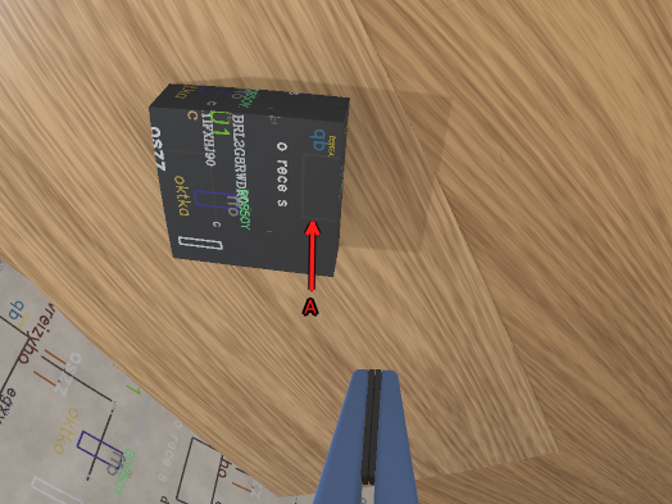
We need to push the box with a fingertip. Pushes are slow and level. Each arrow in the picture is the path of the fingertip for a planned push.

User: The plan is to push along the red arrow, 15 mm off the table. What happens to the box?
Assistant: It slides, and turns counterclockwise by about 15° (seen from above).
